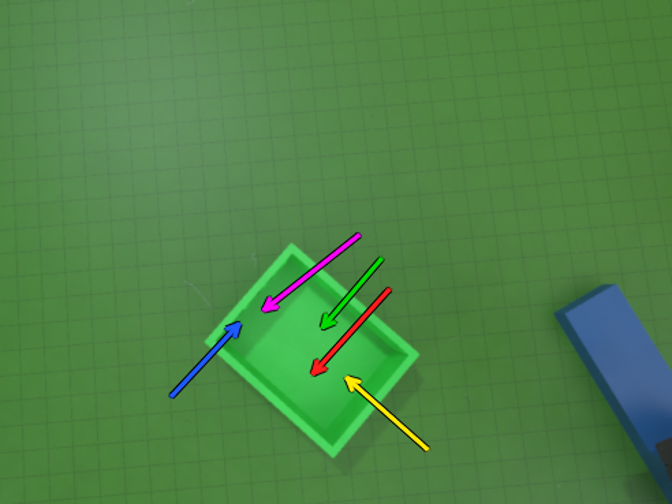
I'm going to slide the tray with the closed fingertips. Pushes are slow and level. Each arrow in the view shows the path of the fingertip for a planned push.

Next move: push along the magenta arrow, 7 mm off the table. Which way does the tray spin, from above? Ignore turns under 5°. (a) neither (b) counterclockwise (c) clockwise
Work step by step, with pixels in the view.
The push goes from (358, 235) to (264, 309).
In the view, it goes mostly left.
The center of mass is at (308, 344).
The push's line passes above the center of mass.
Pushing left, above the center of mass, turns it counterclockwise.
Answer: b
